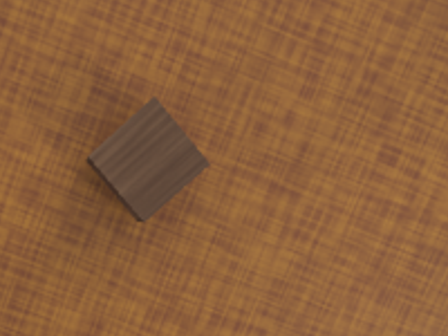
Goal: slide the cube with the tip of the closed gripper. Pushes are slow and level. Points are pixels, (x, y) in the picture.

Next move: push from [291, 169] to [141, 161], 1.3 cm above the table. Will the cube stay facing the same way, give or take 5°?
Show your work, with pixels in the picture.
In the picture, it goes mostly left.
The center of mass is at [145, 162].
The push's line passes through the center of mass.
Pushing left, through the center of mass, slides it with almost no turn.
Answer: Yes
